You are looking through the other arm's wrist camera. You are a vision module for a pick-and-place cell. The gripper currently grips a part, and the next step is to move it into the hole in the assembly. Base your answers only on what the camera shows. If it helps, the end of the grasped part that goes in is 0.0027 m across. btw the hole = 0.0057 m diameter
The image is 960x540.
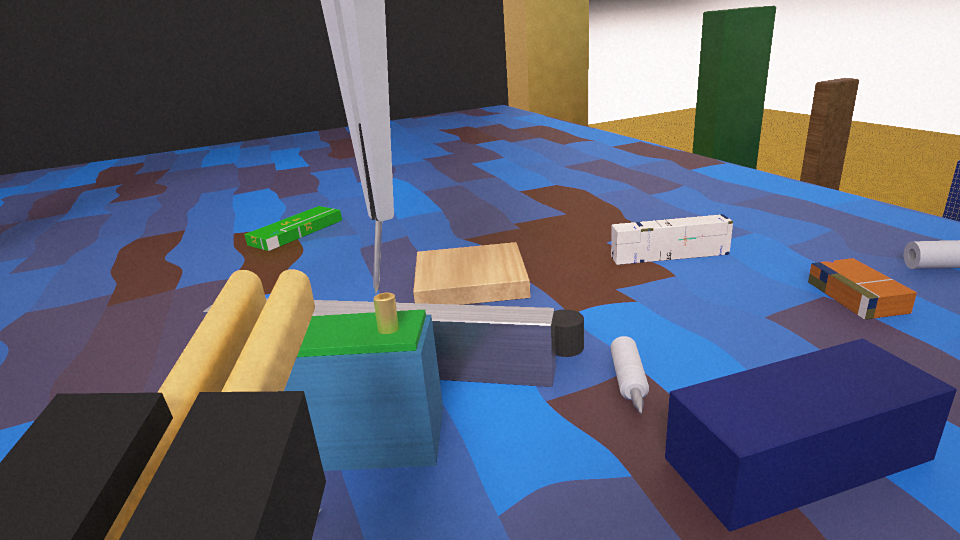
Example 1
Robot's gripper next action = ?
Tilt the part's tail end 10 degrees left and 6 degrees toward the camera, pivoting on its leading end. Shift the part 0.30 cm right and 0.38 cm toward the camera. Then slide it straight in.
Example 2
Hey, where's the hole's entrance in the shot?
(383, 296)
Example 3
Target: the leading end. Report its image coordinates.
(375, 293)
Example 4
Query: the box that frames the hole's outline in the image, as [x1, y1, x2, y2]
[376, 293, 390, 298]
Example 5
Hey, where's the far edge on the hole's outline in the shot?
(383, 293)
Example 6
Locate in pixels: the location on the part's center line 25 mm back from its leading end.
(378, 233)
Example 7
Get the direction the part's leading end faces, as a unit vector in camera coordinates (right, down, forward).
[-0.08, 0.98, 0.19]
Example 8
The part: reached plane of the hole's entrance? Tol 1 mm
Yes
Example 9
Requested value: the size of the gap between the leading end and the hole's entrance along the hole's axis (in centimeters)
0.02 cm
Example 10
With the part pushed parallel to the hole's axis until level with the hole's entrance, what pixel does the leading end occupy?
(375, 294)
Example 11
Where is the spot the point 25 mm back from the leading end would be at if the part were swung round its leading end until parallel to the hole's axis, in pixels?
(367, 234)
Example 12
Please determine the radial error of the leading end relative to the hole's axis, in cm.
0.48 cm
